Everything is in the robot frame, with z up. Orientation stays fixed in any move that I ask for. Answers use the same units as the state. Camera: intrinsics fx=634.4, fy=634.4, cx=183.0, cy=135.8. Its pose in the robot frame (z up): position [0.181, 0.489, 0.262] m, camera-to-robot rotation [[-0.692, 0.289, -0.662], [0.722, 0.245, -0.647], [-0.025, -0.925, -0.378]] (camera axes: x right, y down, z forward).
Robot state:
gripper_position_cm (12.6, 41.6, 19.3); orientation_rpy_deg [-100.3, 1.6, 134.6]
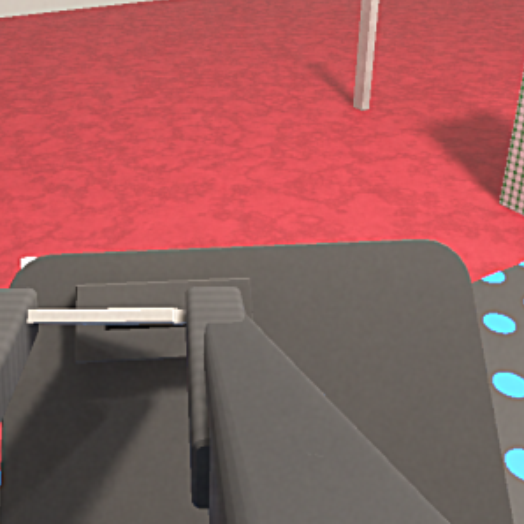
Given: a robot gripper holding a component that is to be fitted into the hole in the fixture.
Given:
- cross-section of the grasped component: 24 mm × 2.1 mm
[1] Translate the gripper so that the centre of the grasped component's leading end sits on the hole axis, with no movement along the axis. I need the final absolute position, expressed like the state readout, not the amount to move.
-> (12.3, 41.9, 19.3)

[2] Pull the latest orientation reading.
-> [-100.3, 1.6, 134.6]

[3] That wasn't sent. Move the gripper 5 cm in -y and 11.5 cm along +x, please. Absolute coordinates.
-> (24.1, 36.6, 19.3)
